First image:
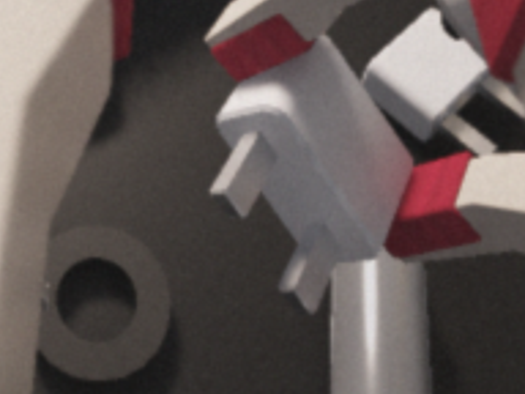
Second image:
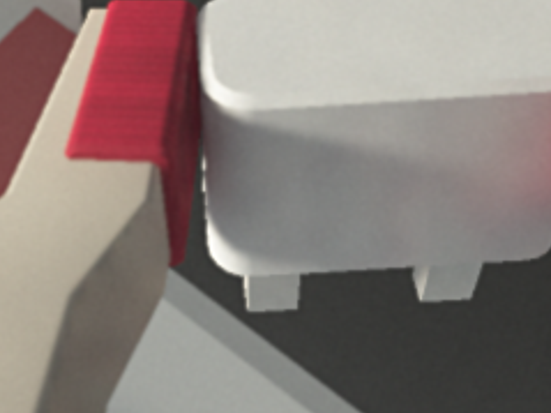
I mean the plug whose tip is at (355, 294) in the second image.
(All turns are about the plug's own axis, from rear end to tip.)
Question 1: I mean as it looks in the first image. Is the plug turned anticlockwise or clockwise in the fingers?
Clockwise

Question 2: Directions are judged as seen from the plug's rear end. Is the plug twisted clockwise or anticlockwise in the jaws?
Anticlockwise
